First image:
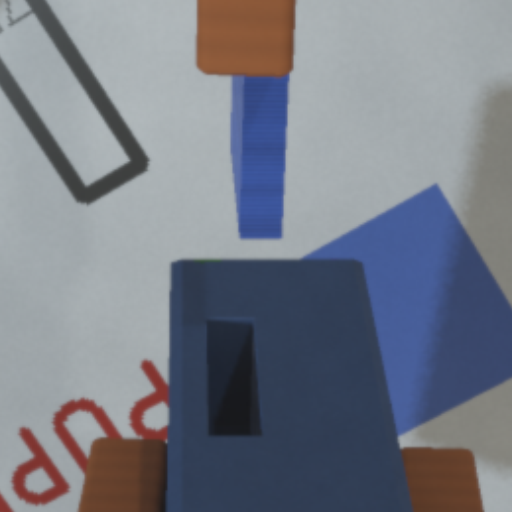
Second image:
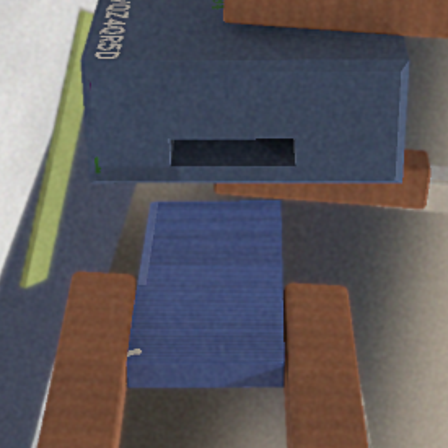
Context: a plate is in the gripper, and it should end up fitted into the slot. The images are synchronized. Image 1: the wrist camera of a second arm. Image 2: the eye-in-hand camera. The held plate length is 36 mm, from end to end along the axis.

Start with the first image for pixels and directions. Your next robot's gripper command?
Move the plate 2 mm left and 2 mm to the near side. Then push it straight in.
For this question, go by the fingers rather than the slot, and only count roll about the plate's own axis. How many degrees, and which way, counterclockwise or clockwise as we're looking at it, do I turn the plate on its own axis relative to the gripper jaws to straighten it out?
5 degrees clockwise
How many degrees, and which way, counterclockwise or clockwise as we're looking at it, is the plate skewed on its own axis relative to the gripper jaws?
5 degrees counterclockwise
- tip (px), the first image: (254,191)
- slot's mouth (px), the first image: (232,373)
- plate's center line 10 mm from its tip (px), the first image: (257,98)
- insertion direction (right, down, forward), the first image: [-0.03, 0.88, 0.47]
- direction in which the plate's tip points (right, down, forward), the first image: [-0.04, 0.89, 0.46]
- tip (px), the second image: (216,211)
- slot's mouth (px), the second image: (232,153)
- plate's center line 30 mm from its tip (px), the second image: (207,341)
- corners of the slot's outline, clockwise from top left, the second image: (170,139), (295,139), (295,166), (171,167)
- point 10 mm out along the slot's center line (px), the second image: (232,185)
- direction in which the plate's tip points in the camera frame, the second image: [0.03, -0.43, 0.90]
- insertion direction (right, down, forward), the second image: [0.02, -0.44, 0.90]
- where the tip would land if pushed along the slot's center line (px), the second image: (219,143)
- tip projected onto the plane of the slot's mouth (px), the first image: (249,360)
